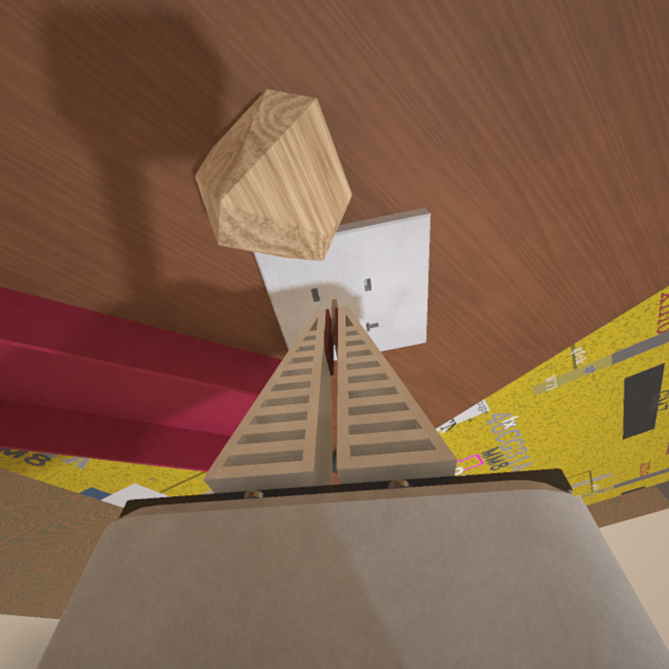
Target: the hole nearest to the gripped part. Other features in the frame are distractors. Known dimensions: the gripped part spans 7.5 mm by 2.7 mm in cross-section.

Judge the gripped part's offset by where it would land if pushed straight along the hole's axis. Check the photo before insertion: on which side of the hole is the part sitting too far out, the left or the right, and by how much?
The right, 9.2 mm

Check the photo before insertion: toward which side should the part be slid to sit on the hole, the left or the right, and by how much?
The left, 9.2 mm

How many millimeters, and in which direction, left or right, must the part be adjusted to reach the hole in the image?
9.2 mm, left

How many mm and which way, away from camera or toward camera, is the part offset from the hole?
1.2 mm away from the camera.
